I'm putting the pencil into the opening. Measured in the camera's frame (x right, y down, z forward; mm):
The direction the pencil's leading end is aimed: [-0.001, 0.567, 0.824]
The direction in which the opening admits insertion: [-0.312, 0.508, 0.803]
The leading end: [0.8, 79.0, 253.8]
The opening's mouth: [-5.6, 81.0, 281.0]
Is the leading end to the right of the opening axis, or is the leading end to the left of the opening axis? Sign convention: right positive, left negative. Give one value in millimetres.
-1
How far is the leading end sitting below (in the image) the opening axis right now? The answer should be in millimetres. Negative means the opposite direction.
13
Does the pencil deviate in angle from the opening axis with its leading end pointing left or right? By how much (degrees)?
Right, 18.1°
